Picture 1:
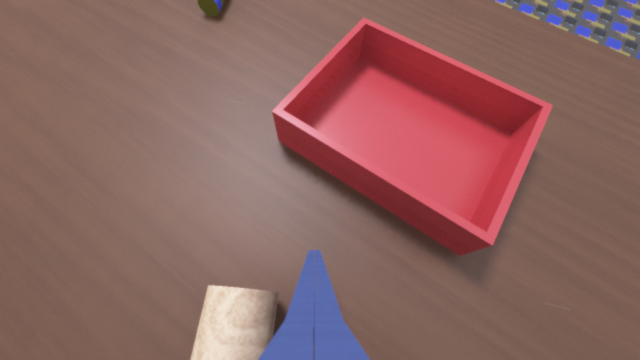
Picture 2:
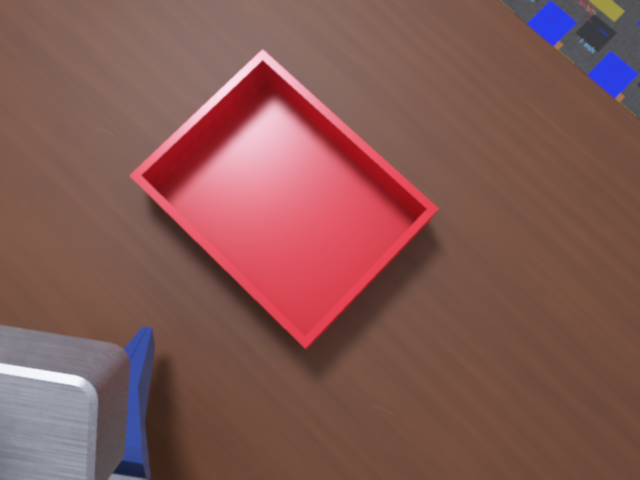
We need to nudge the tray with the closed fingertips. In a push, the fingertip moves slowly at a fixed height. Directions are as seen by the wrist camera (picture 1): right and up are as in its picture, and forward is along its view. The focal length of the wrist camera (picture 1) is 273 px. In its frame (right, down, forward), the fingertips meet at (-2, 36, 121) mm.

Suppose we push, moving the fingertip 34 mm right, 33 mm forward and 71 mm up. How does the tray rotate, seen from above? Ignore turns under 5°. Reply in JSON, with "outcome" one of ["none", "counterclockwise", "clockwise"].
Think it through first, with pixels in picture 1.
The push goes from (314, 260) to (374, 117).
In picture 1, it goes mostly up.
The center of mass is at (404, 129). Projected to the push's height, it's at (409, 119).
The push's line passes left of the center of mass.
Pushing up, left of the center of mass, turns it clockwise.
Answer: {"outcome": "clockwise"}

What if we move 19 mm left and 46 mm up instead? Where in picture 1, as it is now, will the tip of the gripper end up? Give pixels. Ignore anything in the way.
(271, 156)

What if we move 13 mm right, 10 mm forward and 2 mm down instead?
(342, 258)

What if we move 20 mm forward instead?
(315, 248)
